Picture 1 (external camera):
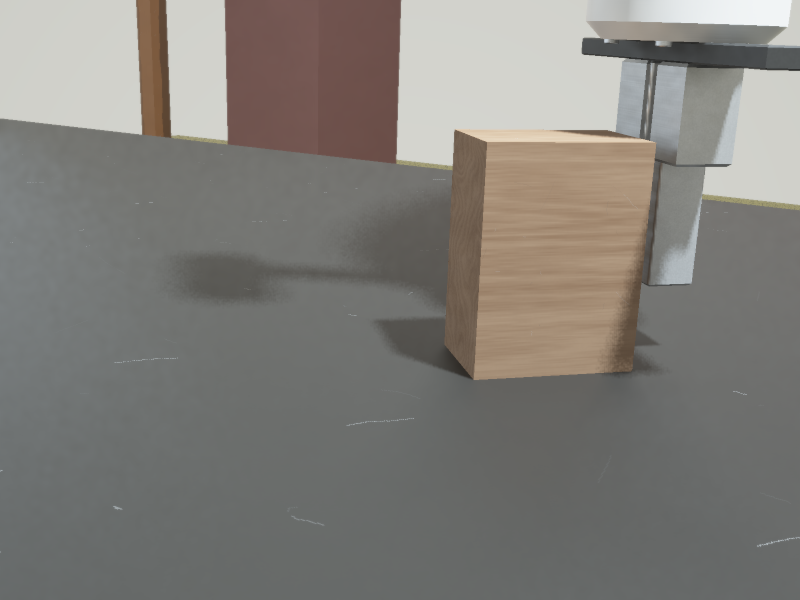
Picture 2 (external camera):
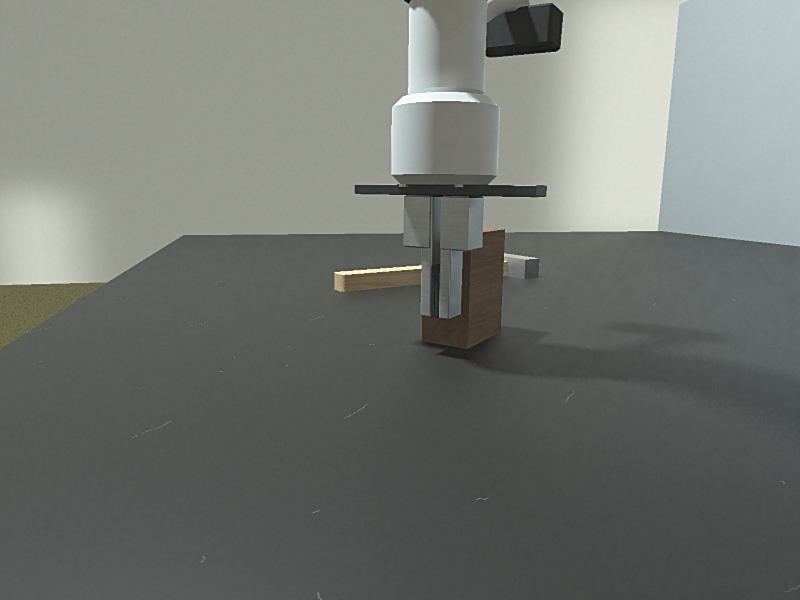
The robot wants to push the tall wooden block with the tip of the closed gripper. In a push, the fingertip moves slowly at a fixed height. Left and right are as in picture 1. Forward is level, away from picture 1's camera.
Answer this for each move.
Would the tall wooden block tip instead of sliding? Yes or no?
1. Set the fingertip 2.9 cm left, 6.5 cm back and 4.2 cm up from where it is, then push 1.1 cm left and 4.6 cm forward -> Yes
